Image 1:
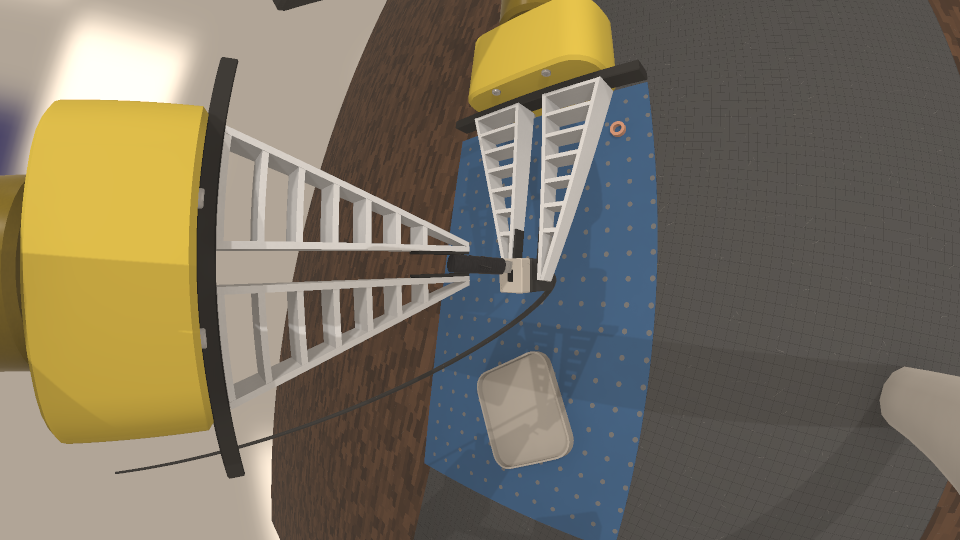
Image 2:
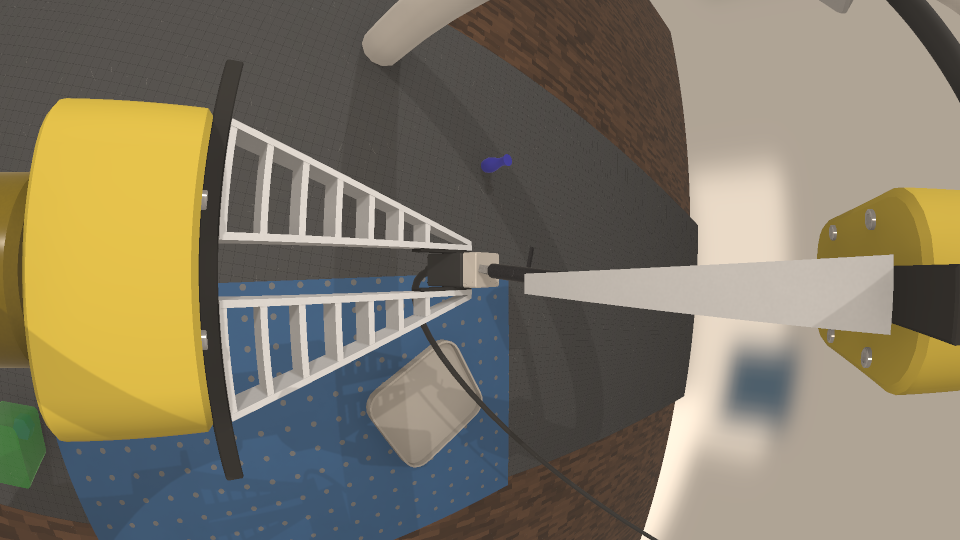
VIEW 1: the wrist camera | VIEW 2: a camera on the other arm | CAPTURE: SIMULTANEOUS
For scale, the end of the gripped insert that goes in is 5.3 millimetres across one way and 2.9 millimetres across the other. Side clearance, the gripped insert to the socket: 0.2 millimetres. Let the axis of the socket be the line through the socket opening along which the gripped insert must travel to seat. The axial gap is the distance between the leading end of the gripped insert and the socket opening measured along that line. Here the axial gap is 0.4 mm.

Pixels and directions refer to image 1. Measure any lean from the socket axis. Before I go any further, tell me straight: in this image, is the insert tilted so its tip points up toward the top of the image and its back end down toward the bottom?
No

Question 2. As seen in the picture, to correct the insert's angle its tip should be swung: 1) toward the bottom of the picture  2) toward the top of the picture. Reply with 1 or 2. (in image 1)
2

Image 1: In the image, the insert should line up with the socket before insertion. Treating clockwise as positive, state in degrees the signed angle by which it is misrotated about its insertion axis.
+11°

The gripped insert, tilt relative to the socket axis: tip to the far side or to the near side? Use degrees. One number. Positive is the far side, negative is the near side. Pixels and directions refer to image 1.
-6

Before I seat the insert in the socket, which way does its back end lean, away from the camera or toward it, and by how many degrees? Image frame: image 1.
Away from the camera, by 6 degrees.

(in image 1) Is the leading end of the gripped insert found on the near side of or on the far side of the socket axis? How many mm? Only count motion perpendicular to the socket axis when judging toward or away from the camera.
0.3 mm to the near side
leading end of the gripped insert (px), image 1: (509, 266)
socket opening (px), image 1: (510, 275)
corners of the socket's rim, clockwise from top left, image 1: (507, 269), (512, 269), (512, 281), (507, 281)
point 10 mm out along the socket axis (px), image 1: (495, 276)
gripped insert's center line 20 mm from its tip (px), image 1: (476, 264)
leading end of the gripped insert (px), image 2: (482, 269)
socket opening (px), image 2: (488, 270)
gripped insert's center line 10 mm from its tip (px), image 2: (503, 272)
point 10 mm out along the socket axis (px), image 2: (509, 270)
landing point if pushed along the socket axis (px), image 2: (482, 269)
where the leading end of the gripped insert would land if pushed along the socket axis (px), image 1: (510, 266)

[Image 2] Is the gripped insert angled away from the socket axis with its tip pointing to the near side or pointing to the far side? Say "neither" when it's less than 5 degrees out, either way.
neither

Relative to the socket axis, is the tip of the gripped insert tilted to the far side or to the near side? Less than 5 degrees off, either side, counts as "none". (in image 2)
none
